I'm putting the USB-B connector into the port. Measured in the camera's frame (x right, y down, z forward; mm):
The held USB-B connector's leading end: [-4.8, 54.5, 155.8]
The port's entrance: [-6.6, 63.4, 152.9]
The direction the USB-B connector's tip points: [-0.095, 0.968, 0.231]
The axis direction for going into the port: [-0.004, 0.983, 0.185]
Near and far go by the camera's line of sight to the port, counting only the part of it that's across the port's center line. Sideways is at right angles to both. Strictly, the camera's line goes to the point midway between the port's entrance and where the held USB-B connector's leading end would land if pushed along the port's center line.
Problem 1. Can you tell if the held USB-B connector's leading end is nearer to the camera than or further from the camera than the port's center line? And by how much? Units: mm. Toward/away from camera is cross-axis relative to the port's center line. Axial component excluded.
further, 4.4 mm
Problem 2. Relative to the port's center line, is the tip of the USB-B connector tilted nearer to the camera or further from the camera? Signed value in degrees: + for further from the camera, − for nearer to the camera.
3.0
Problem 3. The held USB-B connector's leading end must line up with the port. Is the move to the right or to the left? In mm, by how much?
left, 2.0 mm
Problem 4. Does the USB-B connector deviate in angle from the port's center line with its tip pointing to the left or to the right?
left
